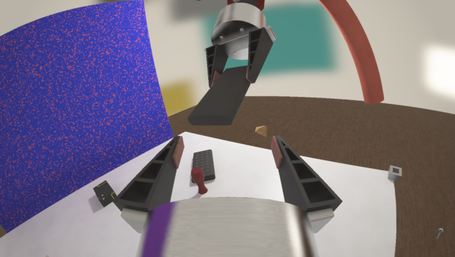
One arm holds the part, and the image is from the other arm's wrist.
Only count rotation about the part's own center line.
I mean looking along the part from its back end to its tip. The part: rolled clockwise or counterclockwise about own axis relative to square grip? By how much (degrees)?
8° counterclockwise

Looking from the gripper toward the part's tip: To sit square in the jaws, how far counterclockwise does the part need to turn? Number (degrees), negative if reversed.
-8
